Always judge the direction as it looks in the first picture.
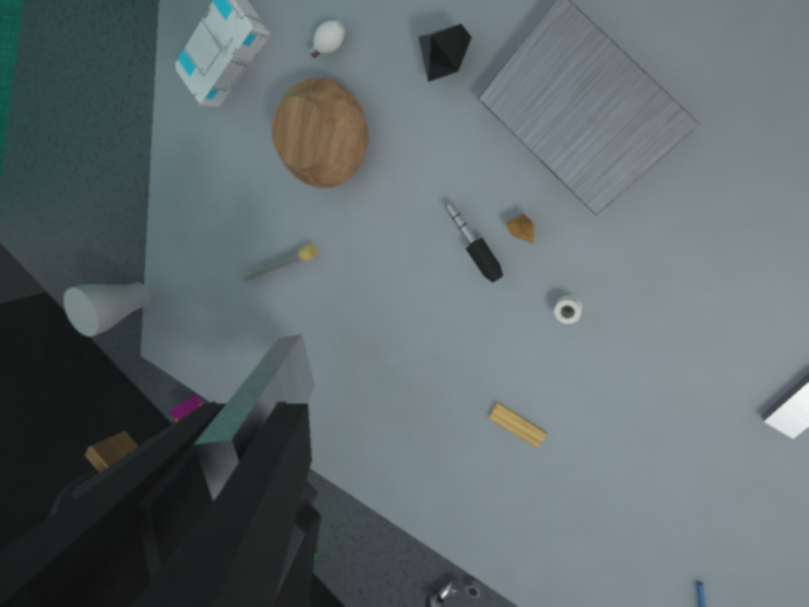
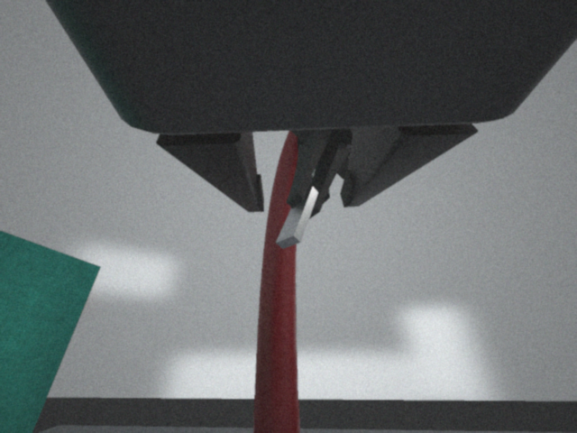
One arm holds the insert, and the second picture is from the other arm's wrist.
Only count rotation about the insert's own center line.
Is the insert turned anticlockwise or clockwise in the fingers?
anticlockwise

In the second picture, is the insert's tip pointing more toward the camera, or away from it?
toward

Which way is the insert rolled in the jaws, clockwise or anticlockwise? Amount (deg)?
anticlockwise, 9°
